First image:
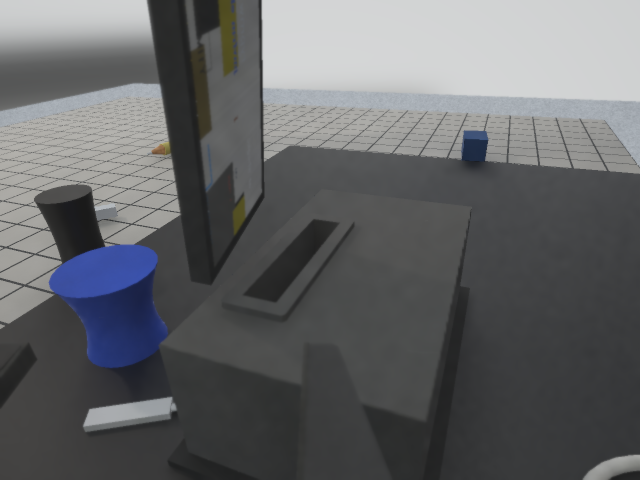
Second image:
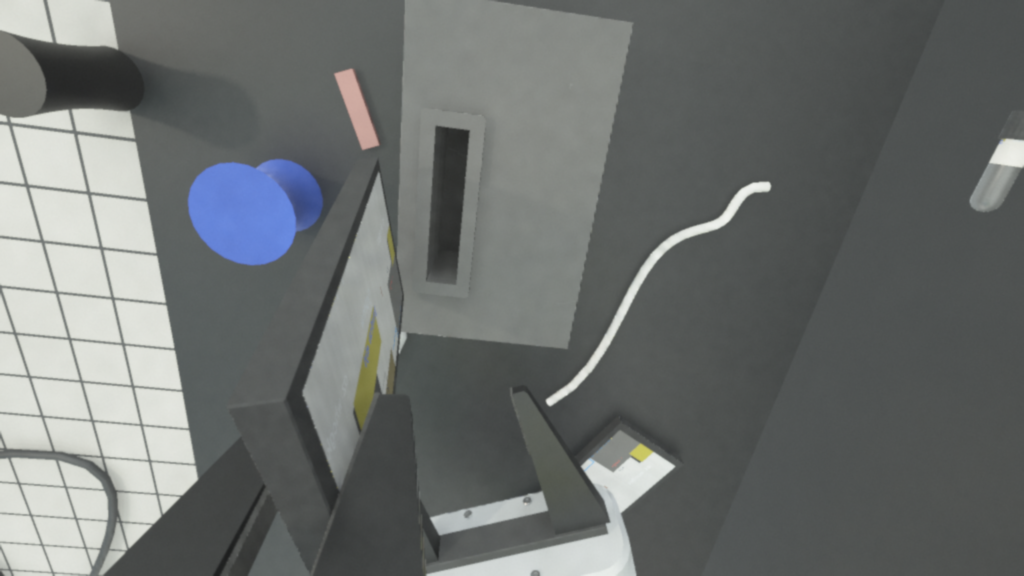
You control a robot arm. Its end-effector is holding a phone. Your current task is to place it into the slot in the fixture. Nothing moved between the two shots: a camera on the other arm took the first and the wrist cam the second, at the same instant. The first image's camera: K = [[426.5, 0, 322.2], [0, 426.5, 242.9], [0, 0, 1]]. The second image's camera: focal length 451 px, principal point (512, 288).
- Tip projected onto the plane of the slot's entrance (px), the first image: (235, 255)
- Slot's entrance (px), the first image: (297, 253)
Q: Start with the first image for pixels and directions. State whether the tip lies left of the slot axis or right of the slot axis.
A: Left
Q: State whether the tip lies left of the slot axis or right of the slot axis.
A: Left
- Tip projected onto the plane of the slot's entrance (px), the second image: (388, 226)
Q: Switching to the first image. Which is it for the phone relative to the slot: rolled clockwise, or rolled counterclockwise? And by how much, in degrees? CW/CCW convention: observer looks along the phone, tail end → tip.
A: Counterclockwise, 10°
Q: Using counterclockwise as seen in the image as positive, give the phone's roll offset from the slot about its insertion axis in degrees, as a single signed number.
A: 10
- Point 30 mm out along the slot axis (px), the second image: (436, 231)
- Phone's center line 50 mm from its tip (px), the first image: (223, 106)
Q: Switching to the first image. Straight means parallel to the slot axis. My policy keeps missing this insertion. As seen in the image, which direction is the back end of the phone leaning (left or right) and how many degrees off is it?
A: Right, 4 degrees
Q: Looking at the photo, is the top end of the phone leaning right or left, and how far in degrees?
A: Right, 4°
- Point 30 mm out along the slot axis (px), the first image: (293, 182)
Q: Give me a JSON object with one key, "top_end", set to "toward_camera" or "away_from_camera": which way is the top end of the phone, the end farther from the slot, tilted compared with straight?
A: {"top_end": "toward_camera"}
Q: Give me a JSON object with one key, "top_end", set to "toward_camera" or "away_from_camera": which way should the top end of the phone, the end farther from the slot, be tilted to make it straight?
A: {"top_end": "away_from_camera"}
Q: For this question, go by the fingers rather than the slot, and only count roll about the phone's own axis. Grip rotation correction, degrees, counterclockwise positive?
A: -2°
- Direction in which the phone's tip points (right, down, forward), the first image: [-0.07, 0.79, 0.61]
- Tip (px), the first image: (232, 234)
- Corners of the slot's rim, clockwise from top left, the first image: (313, 218), (340, 222), (276, 302), (242, 295)
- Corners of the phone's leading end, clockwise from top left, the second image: (357, 158), (378, 157), (404, 295), (386, 297)
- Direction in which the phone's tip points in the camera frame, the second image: [-0.16, -0.50, 0.85]
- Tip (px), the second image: (382, 233)
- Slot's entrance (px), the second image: (446, 210)
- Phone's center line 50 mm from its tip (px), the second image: (368, 300)
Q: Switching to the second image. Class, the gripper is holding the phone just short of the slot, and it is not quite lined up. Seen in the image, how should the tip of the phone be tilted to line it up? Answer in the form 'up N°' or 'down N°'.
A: down 7°
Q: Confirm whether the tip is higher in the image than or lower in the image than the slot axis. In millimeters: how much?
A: Lower, 6 mm
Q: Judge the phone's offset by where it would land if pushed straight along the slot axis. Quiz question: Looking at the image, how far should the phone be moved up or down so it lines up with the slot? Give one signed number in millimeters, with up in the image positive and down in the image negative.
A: +6 mm
